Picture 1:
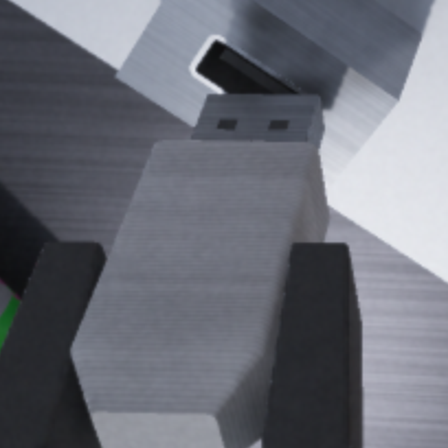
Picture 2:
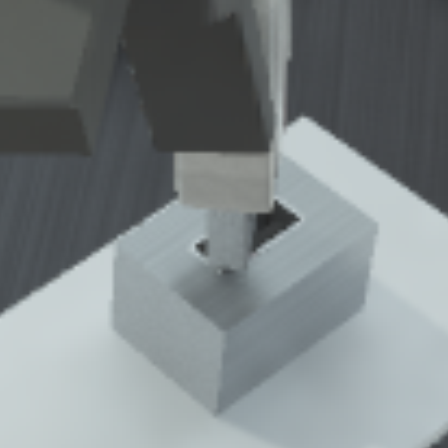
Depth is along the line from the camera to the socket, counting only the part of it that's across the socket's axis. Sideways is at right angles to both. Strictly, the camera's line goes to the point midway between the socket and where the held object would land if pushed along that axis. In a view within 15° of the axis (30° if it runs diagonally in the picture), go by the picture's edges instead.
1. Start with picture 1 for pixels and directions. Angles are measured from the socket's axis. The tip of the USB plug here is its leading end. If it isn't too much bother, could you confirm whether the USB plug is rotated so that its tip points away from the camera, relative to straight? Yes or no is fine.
No

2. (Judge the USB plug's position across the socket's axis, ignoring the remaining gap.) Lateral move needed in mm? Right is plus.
-2.0 mm

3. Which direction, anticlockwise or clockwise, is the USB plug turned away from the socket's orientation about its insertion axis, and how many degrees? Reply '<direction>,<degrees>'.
anticlockwise,37.6

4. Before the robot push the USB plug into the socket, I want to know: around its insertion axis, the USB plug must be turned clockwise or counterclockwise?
Clockwise

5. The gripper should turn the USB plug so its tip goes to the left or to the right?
So the tip goes to the right.

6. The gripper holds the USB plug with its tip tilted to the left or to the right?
The tip is tilted to the left.
